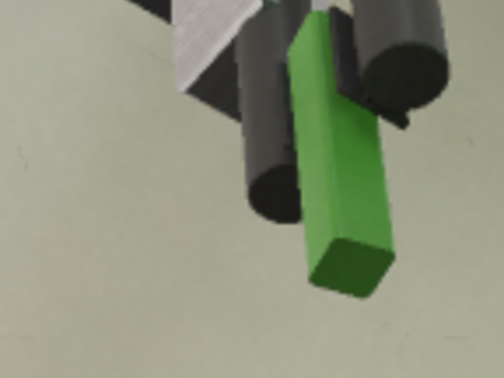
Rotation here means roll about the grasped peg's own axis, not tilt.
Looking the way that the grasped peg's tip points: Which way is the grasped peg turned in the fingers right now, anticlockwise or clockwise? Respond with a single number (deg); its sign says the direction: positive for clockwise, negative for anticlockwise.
14
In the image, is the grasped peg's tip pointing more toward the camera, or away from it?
toward
